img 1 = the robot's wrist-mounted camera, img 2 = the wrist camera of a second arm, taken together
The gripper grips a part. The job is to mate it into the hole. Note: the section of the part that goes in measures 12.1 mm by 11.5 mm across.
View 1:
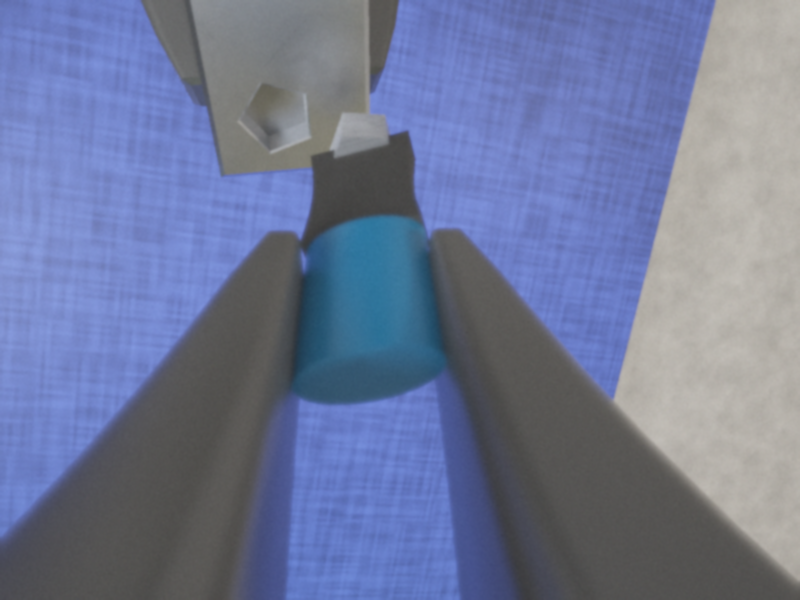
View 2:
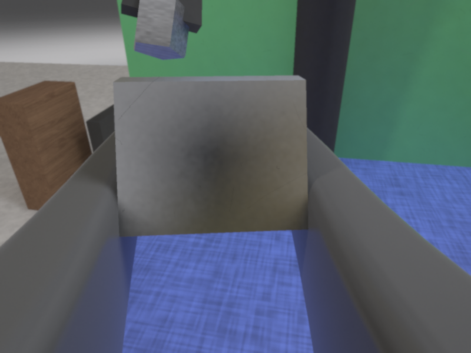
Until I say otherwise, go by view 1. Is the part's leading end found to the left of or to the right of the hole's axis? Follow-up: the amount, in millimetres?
14.3 mm right

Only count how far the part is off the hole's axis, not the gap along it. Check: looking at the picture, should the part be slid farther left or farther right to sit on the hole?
Farther left

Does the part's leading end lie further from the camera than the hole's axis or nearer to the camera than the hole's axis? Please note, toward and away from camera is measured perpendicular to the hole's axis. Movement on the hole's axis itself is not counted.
Further

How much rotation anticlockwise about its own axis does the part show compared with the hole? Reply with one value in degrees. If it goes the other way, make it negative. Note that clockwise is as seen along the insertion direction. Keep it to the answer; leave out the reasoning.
15.1

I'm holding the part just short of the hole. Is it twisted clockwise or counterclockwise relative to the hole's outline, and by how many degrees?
Counterclockwise, 15.1 degrees.

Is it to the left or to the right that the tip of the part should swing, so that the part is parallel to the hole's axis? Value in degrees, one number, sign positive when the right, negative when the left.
-9.2

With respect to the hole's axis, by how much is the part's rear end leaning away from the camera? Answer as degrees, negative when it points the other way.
-2.4

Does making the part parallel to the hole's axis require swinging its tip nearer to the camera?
Yes
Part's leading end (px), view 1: (363, 139)
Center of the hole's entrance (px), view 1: (277, 118)
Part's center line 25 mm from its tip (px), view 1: (364, 212)
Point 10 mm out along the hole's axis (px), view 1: (281, 141)
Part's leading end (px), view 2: (157, 51)
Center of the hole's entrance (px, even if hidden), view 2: (223, 100)
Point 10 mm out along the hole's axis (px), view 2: (222, 56)
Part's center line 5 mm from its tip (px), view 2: (160, 29)
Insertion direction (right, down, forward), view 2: [0.03, 1.00, 0.04]
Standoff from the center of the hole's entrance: 11.2 mm
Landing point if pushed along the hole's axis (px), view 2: (159, 102)
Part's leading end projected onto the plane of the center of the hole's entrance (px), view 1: (353, 114)
